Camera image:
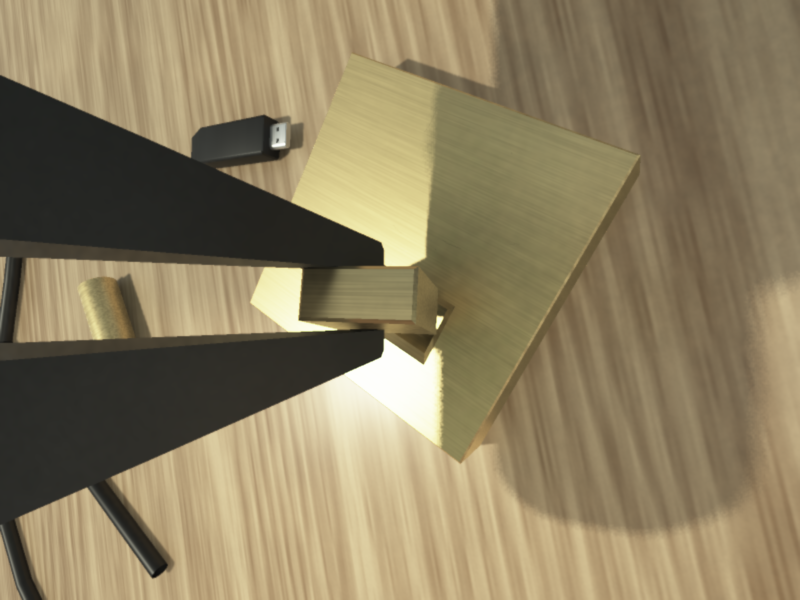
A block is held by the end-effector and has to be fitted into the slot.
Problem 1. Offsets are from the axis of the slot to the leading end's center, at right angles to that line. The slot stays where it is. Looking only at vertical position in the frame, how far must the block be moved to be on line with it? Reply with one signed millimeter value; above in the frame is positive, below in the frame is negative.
+1 mm

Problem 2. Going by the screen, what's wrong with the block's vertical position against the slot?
It's low

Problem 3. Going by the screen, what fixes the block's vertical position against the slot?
Bring it higher

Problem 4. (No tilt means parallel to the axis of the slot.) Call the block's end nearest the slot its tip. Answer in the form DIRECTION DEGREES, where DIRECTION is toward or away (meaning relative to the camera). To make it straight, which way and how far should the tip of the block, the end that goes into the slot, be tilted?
toward 15

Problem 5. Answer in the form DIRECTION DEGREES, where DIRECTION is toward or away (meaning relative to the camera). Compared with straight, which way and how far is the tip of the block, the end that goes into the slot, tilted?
away 15

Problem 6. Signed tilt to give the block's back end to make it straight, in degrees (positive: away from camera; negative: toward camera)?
+15°

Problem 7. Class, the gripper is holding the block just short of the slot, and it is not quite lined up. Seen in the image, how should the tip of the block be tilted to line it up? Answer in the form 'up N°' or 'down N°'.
up 8°

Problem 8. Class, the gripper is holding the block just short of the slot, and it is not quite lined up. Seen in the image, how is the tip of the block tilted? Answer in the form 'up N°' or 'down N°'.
down 8°

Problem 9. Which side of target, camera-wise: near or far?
Near.

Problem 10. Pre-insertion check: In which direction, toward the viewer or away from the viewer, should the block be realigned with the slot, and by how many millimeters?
Away from the viewer, 1 mm

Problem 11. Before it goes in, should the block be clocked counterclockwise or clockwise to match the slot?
clockwise
